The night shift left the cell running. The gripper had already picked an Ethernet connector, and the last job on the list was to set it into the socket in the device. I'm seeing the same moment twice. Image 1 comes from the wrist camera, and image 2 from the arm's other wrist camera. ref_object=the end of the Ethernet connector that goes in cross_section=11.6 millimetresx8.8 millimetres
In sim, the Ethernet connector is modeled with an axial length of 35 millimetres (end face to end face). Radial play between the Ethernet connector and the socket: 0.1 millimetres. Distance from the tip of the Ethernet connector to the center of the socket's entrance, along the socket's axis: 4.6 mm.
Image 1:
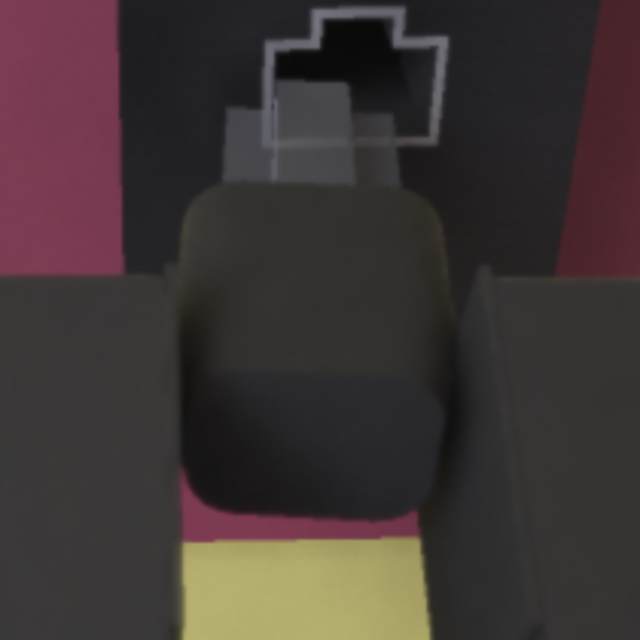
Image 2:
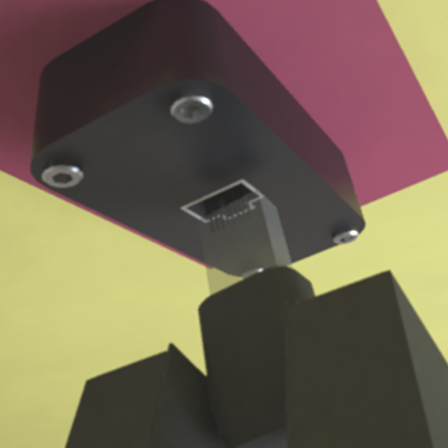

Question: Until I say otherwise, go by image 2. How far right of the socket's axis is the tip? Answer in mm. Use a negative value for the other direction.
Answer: 2.2
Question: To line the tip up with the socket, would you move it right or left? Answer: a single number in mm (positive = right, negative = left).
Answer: -2.2
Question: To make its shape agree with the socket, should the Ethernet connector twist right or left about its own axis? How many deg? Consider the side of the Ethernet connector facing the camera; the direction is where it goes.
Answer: Left, 2°
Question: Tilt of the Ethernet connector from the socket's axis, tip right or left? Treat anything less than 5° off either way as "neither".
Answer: neither
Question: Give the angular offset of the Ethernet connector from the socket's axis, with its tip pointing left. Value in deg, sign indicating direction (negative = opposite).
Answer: 2
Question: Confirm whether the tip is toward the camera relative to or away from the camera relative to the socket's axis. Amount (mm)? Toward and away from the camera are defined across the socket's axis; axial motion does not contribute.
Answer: Toward, 4.0 mm
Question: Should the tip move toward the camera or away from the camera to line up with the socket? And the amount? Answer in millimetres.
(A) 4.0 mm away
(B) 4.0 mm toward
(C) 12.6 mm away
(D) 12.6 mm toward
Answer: A
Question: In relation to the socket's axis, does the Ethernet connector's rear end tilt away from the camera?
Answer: No
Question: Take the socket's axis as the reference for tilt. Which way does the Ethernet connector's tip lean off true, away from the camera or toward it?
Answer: Away
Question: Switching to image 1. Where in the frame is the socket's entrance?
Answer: x=352, y=93
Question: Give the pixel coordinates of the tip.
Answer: x=305, y=152
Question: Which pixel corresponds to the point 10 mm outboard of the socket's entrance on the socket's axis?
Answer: x=370, y=148
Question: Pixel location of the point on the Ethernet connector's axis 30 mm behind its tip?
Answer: x=310, y=399
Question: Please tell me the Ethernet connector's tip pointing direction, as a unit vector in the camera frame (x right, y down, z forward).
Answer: [0.08, -0.66, 0.74]
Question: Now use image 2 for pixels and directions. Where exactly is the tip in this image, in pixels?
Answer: x=237, y=212
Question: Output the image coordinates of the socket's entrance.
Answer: x=223, y=201
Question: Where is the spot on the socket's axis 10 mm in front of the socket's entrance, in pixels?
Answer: x=230, y=253
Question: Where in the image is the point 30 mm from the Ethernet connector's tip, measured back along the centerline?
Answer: x=278, y=400
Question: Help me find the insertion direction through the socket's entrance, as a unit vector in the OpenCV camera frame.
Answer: [-0.19, -0.77, 0.62]
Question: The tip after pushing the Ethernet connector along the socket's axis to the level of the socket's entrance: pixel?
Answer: x=233, y=188
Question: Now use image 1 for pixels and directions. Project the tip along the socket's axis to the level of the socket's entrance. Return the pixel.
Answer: x=299, y=127
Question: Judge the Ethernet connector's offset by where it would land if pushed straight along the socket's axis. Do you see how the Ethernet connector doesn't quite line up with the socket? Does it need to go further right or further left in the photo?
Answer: It needs to go further right.
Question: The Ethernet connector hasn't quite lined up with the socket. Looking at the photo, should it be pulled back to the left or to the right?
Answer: It should be pulled back to the right.
